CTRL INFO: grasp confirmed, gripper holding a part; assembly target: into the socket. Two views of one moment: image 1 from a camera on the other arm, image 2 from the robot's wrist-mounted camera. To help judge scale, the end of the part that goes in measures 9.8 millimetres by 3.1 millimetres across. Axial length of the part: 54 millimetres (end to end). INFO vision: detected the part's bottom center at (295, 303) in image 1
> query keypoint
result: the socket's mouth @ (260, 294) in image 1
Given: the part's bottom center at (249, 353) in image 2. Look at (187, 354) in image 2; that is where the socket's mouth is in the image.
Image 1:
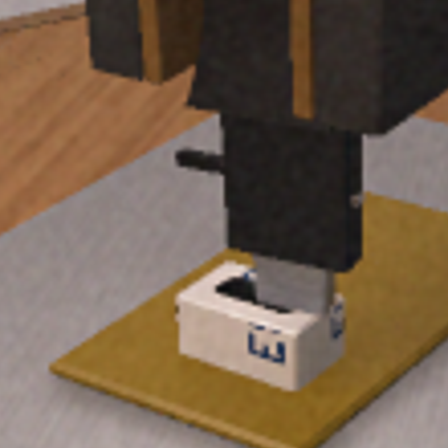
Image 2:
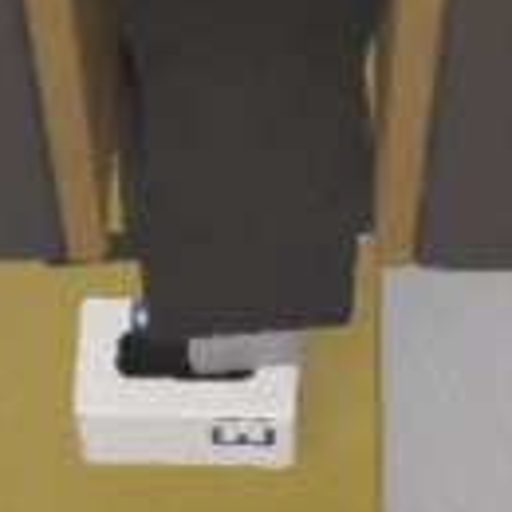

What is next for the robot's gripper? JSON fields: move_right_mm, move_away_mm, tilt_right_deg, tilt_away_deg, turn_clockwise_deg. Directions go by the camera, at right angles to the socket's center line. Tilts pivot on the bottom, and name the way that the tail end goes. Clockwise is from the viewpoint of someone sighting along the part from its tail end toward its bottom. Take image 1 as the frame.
{"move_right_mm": -4.2, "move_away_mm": 2.8, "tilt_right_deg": 1, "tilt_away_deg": 2, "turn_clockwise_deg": 7}

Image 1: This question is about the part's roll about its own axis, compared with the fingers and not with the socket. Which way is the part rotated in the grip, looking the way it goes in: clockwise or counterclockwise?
counterclockwise

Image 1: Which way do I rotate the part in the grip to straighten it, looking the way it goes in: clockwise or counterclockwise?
clockwise

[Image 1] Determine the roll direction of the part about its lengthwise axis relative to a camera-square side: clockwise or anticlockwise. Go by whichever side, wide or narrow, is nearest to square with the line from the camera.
Clockwise

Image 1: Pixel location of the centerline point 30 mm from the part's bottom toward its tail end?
(289, 71)

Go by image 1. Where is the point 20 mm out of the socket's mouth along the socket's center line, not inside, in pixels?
(257, 144)

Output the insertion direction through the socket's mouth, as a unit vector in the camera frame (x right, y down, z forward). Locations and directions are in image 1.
[0.05, 0.85, 0.53]

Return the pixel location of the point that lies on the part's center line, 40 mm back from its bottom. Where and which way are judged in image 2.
(243, 23)

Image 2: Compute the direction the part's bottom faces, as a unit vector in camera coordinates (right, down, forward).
[0.00, 0.40, 0.92]

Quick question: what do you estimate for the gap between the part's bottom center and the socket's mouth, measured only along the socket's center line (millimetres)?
0.2 mm

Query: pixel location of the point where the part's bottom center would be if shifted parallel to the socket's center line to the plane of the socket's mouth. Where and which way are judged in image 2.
(249, 355)

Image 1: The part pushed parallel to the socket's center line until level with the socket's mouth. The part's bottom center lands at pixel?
(295, 305)
